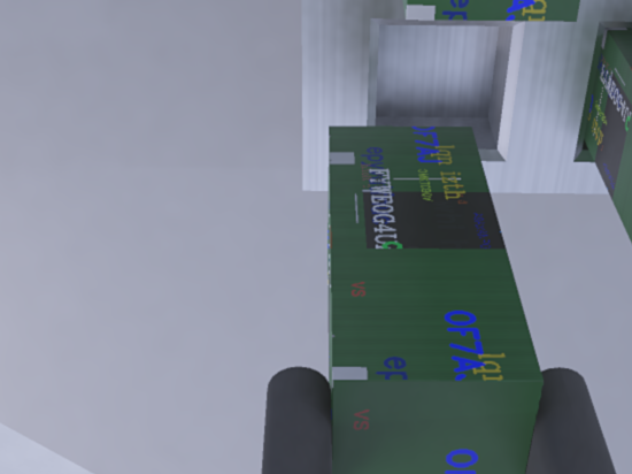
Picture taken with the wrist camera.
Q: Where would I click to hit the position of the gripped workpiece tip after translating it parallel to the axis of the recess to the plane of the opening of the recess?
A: [387, 108]
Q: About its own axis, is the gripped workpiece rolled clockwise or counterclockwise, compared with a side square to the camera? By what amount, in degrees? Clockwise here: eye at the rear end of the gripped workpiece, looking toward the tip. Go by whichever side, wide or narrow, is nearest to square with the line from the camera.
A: 9° clockwise
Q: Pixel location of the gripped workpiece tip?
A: [396, 189]
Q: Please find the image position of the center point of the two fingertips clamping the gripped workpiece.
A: [423, 408]
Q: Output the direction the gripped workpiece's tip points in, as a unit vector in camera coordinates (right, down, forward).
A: [-0.01, -0.62, 0.78]
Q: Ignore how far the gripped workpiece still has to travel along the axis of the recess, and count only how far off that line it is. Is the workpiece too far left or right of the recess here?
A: left
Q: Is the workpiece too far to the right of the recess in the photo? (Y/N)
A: N
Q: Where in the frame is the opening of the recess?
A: [441, 93]
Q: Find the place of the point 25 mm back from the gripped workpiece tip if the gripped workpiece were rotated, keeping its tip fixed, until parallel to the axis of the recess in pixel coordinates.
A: [404, 261]
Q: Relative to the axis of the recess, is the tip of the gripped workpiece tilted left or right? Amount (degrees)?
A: 1° left
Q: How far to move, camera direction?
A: 1.0 mm toward the camera.
